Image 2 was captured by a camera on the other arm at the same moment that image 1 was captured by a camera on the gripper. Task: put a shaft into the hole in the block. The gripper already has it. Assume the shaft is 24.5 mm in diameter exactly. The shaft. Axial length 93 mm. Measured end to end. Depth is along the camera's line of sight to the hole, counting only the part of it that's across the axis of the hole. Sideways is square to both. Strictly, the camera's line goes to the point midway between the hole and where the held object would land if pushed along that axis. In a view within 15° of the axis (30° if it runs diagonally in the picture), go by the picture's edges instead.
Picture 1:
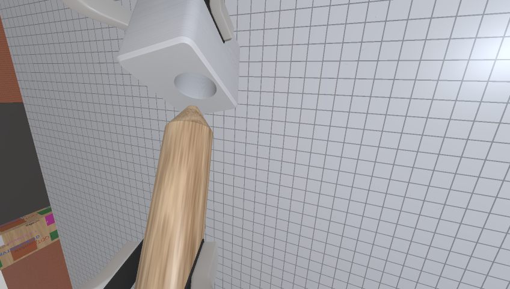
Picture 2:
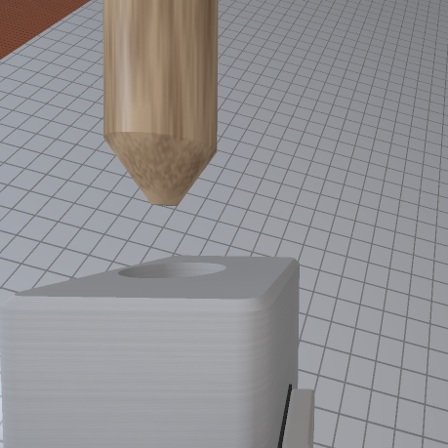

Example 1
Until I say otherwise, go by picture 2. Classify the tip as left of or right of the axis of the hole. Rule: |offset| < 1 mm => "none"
left

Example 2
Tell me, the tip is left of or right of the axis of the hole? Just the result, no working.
left

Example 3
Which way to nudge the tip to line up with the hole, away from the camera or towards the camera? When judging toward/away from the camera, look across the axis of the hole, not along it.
away
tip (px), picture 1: (193, 108)
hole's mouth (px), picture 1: (195, 86)
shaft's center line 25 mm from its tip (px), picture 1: (187, 149)
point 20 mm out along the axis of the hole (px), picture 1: (191, 115)
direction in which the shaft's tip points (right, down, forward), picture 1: [0.00, -0.93, 0.36]
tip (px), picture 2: (164, 205)
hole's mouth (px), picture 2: (175, 269)
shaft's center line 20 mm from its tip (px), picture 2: (164, 124)
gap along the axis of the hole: 16.5 mm
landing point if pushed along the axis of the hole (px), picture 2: (165, 270)
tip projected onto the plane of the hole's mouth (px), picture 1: (196, 84)

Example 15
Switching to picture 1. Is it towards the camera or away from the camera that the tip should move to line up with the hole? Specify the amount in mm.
away, 2.7 mm

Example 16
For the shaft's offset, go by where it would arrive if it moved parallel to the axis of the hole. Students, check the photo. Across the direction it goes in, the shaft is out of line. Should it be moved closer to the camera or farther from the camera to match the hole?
Farther
